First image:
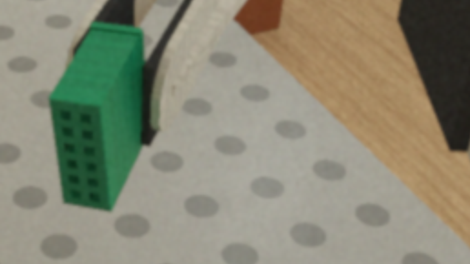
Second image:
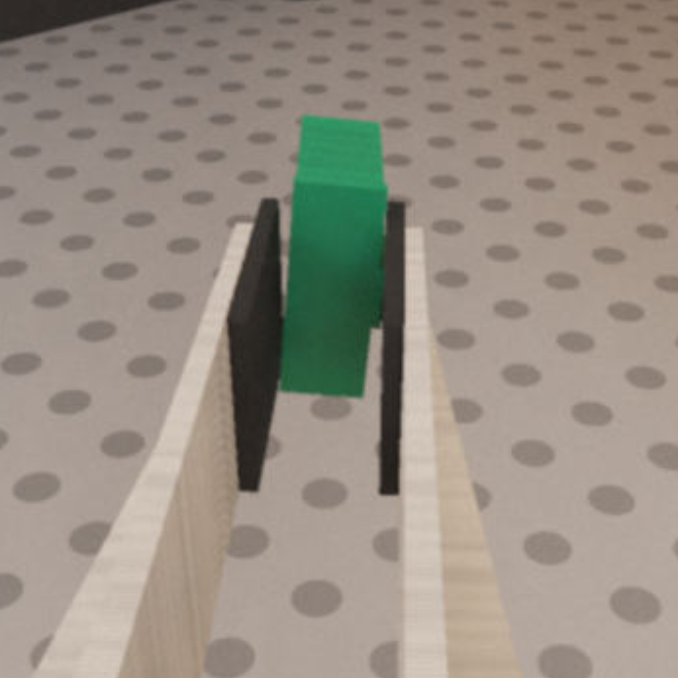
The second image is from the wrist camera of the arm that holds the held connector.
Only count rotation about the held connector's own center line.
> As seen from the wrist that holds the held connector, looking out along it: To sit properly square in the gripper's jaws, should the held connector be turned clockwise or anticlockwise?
anticlockwise

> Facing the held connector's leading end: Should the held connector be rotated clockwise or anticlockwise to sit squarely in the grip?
clockwise

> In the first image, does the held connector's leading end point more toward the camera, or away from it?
toward

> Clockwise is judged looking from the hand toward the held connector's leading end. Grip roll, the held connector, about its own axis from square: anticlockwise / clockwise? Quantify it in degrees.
clockwise, 5°
